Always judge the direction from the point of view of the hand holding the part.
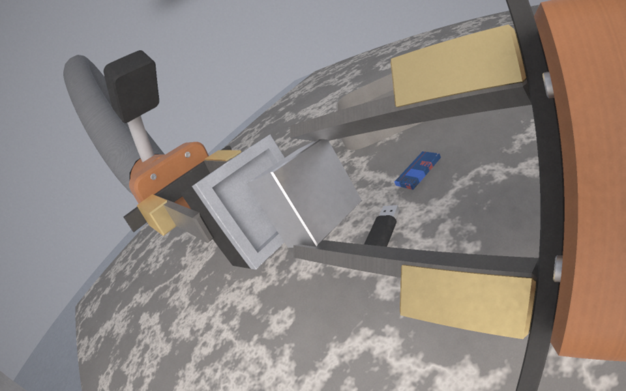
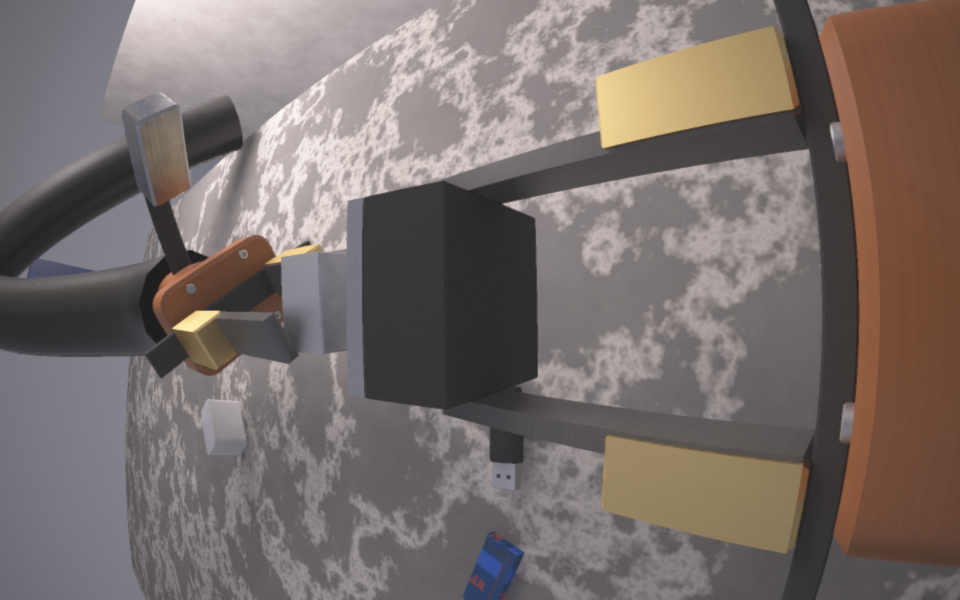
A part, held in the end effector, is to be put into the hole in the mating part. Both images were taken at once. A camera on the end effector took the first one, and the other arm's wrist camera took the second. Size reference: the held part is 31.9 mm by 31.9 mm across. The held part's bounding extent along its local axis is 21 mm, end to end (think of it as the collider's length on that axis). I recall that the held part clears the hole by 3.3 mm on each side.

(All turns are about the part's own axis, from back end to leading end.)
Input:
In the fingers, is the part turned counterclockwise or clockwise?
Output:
counterclockwise
